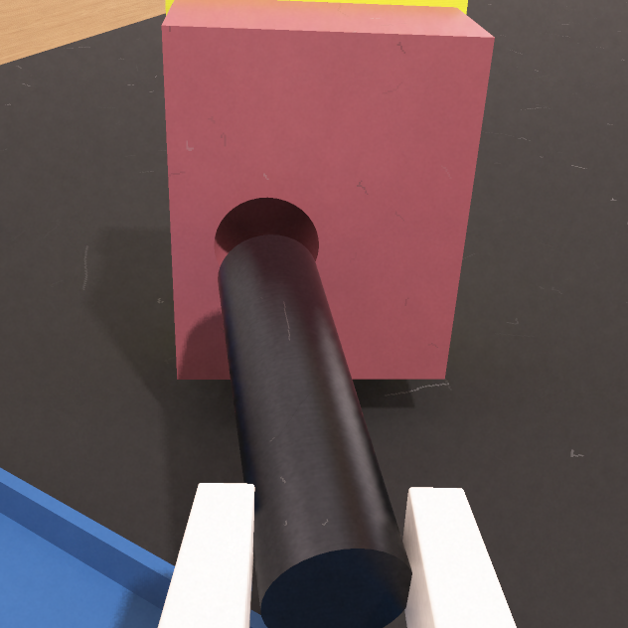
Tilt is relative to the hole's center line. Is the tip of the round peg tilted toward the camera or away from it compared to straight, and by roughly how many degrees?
Toward the camera, 7°
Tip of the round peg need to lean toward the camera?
No
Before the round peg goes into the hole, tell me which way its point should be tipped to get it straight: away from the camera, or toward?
Away
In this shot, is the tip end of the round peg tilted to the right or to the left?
It's tilted to the left.
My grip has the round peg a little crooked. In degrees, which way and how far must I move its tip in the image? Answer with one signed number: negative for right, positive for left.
-6°
